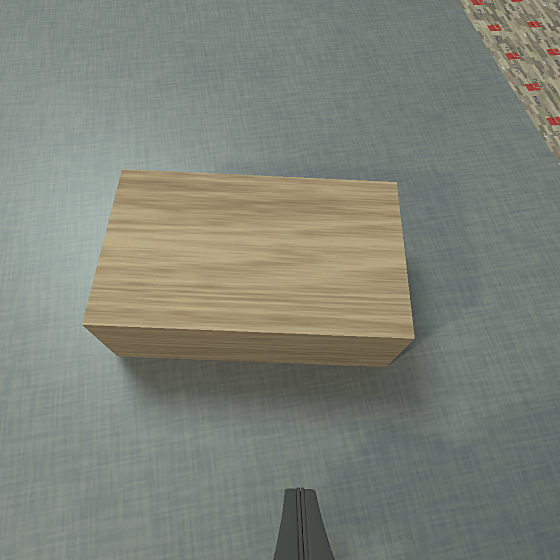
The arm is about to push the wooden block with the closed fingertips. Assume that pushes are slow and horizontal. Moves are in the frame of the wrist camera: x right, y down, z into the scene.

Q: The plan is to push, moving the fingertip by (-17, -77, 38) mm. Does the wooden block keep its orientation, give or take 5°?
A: Yes.

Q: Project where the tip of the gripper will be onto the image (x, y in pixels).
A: (248, 238)

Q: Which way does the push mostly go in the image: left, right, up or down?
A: up
